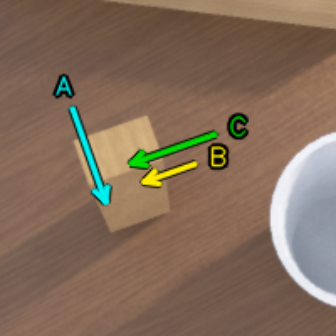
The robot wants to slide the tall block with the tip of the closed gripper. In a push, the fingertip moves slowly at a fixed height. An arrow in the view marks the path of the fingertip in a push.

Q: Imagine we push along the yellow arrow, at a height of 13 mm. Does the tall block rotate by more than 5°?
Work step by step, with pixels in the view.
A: The push goes from (195, 164) to (144, 181).
In the view, it goes mostly left.
The center of mass is at (127, 180). Projected to the push's height, it's at (132, 198).
The push's line passes above the center of mass.
Pushing left, above the center of mass, turns it counterclockwise.
Answer: Yes
